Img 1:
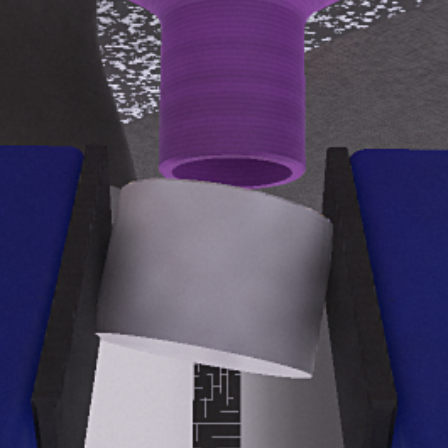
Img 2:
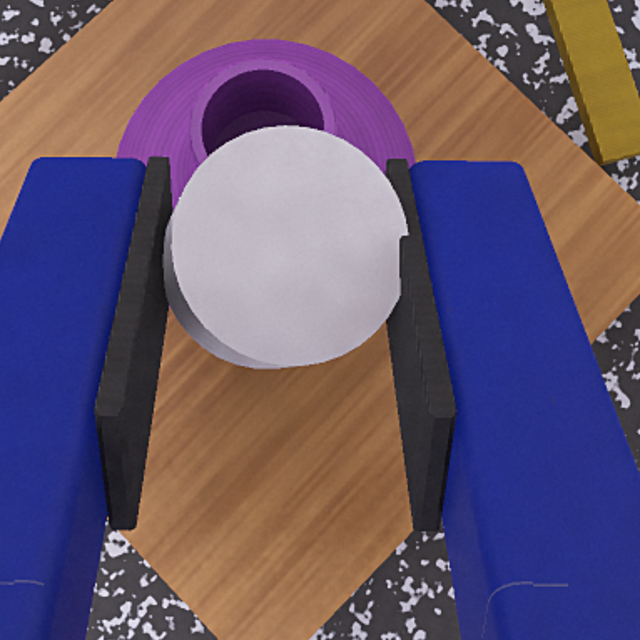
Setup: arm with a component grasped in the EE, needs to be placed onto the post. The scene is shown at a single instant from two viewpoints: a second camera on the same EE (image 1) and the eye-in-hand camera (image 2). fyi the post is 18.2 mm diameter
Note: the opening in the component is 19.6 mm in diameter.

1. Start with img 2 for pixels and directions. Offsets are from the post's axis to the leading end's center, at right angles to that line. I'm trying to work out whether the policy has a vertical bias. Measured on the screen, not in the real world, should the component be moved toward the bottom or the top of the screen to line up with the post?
Top
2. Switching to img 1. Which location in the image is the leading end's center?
(228, 210)
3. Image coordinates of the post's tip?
(232, 173)
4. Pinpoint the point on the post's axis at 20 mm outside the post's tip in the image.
(231, 335)
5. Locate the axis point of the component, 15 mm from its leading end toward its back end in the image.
(201, 351)
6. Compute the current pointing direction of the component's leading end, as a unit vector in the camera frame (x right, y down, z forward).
[0.18, -0.96, 0.22]
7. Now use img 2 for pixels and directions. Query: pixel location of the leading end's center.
(265, 262)
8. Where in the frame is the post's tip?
(262, 128)
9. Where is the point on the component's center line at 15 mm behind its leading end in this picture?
(292, 244)
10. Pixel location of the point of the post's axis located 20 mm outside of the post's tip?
(260, 77)
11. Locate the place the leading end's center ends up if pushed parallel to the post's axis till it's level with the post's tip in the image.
(266, 272)
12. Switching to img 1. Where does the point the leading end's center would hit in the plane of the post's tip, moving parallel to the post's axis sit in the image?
(229, 133)
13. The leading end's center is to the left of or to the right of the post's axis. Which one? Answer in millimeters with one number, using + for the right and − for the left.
0
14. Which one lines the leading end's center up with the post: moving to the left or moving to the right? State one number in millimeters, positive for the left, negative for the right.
0
